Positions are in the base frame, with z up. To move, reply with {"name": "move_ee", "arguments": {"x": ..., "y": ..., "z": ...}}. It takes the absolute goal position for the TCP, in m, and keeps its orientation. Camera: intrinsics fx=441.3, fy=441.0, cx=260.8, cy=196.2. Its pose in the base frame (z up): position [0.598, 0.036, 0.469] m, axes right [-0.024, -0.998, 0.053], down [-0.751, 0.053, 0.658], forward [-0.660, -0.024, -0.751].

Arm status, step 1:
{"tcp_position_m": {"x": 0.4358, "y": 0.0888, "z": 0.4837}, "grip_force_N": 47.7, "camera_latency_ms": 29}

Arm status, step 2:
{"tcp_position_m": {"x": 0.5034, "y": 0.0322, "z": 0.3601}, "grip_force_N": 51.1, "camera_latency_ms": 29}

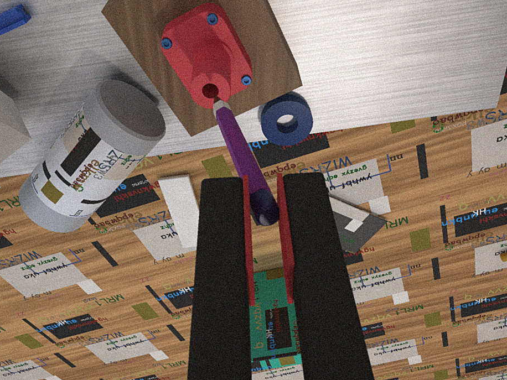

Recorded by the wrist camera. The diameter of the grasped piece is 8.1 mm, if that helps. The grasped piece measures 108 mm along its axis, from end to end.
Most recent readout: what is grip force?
51.1 N

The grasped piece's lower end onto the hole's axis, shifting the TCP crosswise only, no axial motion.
{"name": "move_ee", "arguments": {"x": 0.5016, "y": 0.0350, "z": 0.3601}}

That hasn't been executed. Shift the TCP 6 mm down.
{"name": "move_ee", "arguments": {"x": 0.5034, "y": 0.0322, "z": 0.3541}}
